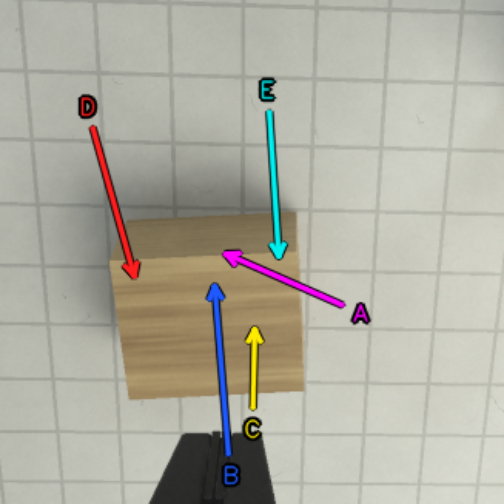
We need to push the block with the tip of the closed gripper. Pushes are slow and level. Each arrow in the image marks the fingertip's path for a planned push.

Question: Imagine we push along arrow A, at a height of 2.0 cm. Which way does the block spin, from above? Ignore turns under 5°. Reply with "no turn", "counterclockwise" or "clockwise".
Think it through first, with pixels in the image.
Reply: The push goes from (342, 304) to (226, 253).
In the image, it goes mostly left.
The center of mass is at (214, 304).
The push's line passes above the center of mass.
Pushing left, above the center of mass, turns it counterclockwise.
Answer: counterclockwise
